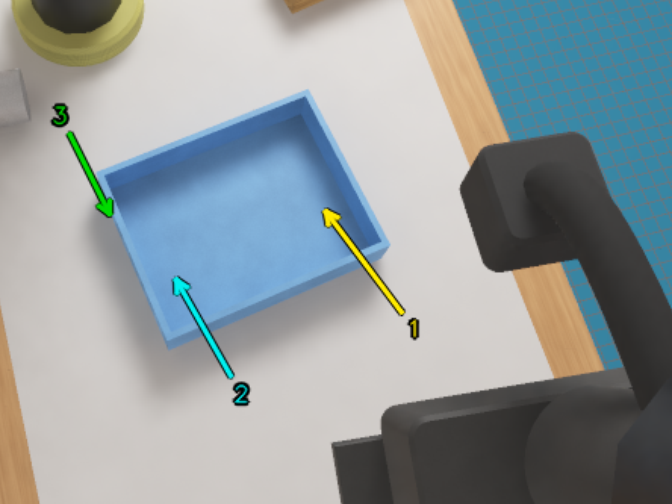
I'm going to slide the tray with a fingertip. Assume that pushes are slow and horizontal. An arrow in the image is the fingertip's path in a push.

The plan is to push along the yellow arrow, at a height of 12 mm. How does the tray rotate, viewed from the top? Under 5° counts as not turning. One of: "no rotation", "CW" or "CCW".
CCW
